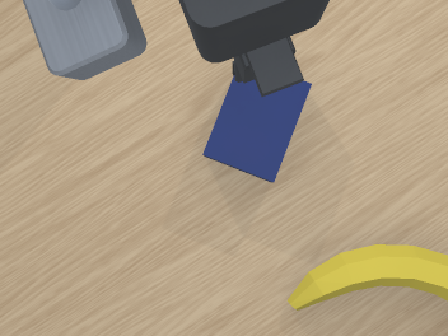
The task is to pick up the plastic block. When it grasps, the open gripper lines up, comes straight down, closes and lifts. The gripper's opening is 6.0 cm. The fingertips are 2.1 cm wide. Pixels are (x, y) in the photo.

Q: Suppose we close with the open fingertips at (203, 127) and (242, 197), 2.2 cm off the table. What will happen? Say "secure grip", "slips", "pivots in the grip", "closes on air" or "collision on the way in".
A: slips
